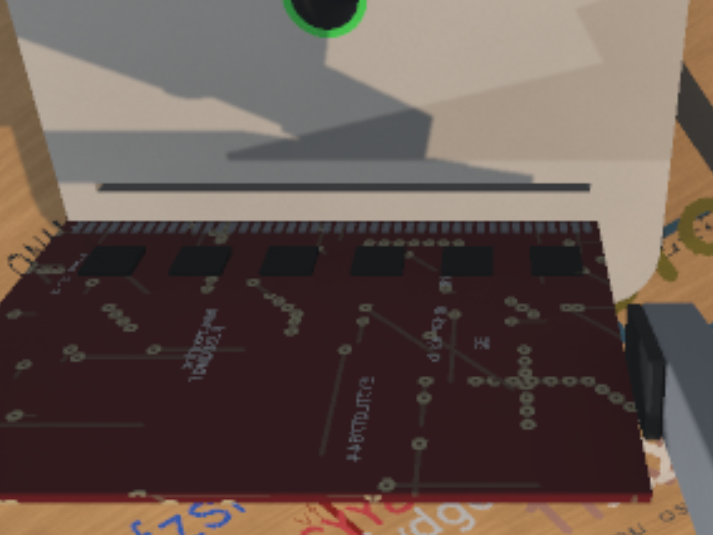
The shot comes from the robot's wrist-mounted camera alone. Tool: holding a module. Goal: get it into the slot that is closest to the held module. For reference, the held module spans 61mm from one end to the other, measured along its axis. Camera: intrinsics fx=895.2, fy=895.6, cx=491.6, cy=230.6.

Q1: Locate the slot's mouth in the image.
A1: (342, 187)
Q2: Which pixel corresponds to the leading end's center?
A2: (332, 224)
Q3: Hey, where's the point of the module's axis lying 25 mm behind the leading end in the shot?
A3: (306, 310)
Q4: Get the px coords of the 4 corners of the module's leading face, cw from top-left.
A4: (79, 220), (584, 220), (584, 228), (82, 228)
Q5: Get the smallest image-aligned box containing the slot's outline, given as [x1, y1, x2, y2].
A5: [104, 182, 580, 192]
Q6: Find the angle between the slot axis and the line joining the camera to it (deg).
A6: 30
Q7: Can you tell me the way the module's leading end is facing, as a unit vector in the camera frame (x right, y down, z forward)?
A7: [0.00, -0.51, 0.86]
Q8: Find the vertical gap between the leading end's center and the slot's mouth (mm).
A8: 13.4
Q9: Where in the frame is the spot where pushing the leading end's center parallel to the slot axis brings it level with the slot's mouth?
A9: (343, 187)
